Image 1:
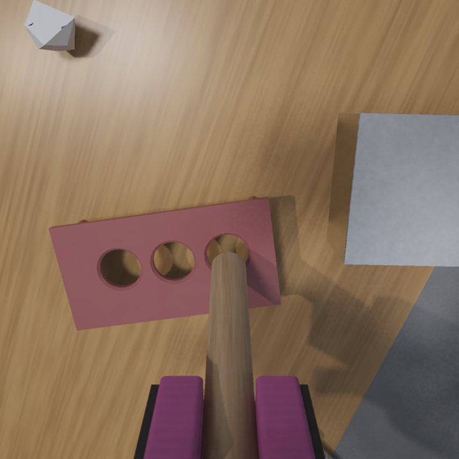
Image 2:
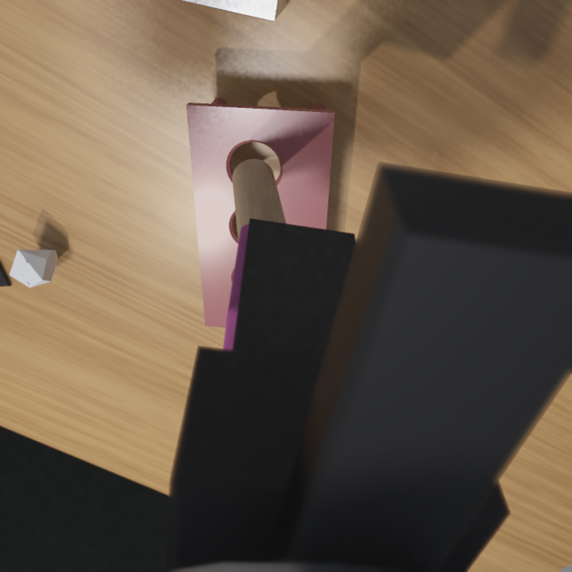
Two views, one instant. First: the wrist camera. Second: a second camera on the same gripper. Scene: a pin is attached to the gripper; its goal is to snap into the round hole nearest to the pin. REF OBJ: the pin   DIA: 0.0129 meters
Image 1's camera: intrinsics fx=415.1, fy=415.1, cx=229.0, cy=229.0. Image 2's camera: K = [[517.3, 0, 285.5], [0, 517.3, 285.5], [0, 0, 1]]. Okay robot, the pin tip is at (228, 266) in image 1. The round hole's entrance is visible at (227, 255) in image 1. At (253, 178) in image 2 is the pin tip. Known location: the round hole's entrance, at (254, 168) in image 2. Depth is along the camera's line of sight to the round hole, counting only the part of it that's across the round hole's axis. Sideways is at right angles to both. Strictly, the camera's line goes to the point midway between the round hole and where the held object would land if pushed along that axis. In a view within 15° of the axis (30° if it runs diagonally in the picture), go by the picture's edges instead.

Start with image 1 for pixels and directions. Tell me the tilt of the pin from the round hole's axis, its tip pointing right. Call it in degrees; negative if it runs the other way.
0
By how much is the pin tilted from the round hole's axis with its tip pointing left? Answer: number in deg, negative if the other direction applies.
0
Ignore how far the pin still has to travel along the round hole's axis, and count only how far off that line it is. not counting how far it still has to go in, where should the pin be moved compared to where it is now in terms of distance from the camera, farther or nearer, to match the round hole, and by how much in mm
nearer, 1 mm
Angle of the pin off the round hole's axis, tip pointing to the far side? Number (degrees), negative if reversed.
-13
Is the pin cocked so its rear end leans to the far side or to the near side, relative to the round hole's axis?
Far side
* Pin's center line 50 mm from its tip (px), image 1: (229, 371)
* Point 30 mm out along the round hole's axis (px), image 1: (227, 286)
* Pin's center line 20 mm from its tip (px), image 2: (258, 209)
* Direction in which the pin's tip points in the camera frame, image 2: [-0.12, -0.59, 0.80]
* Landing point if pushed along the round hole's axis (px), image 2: (257, 167)
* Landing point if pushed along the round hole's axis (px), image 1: (228, 257)
